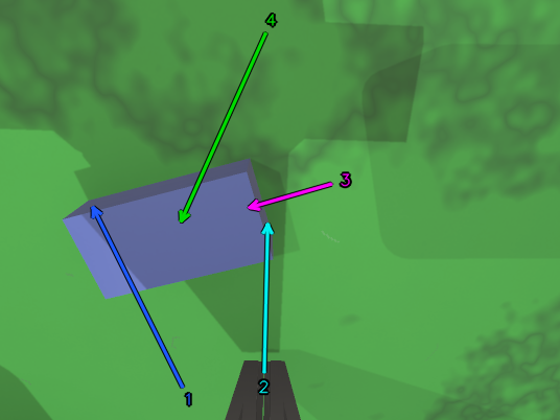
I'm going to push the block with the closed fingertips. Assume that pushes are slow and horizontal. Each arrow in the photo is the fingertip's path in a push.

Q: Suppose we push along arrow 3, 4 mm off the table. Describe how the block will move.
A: It slides along with almost no turn.
